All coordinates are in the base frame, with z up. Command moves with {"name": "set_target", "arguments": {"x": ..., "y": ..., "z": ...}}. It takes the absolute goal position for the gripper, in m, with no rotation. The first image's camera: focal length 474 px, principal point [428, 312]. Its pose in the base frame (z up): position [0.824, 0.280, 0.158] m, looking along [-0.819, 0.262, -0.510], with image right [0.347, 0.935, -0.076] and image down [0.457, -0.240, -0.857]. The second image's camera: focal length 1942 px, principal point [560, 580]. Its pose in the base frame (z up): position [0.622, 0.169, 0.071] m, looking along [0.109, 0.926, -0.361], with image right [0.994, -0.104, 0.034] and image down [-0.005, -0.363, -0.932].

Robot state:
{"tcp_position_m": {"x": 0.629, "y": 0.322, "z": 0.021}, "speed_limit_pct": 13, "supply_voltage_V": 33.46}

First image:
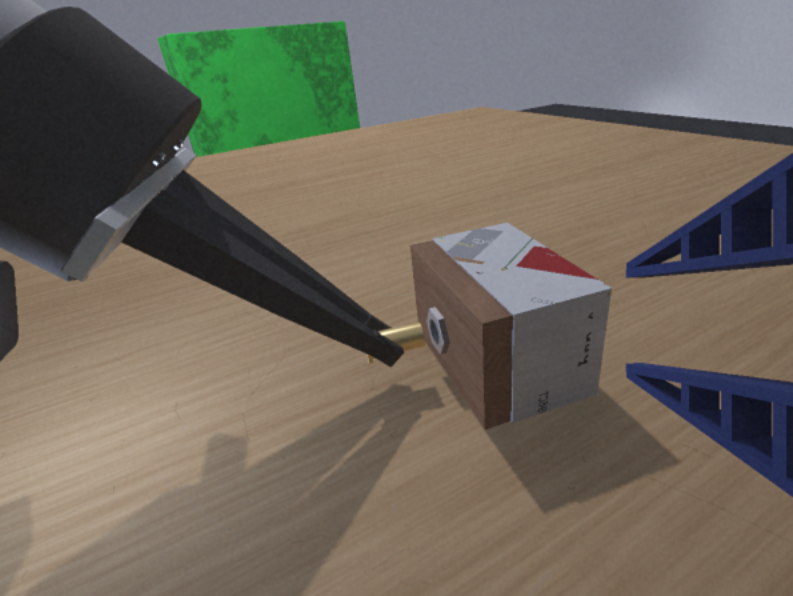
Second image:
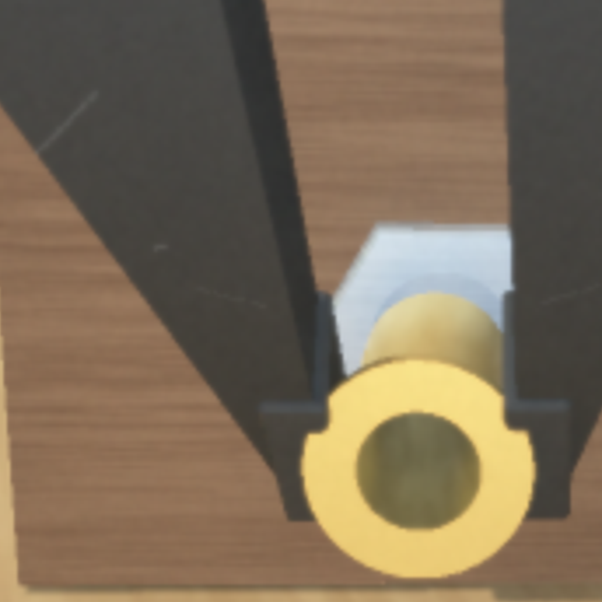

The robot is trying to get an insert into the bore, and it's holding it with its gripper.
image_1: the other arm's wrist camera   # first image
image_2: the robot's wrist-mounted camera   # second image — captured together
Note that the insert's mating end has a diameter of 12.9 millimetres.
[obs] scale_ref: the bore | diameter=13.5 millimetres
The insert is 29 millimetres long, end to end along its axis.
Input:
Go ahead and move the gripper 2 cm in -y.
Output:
{"name": "set_target", "arguments": {"x": 0.629, "y": 0.302, "z": 0.021}}

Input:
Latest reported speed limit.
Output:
13%
